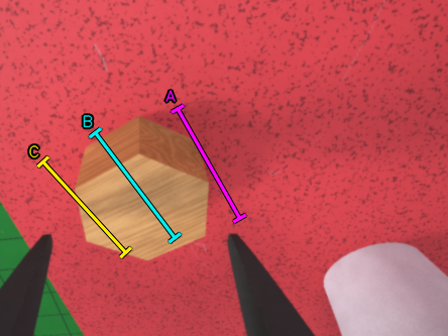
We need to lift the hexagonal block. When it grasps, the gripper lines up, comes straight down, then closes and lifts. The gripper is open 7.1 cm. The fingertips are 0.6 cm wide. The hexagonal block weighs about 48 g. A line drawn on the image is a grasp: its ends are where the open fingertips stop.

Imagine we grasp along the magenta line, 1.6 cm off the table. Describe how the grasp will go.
A finger catches its edge, and pushes it aside.
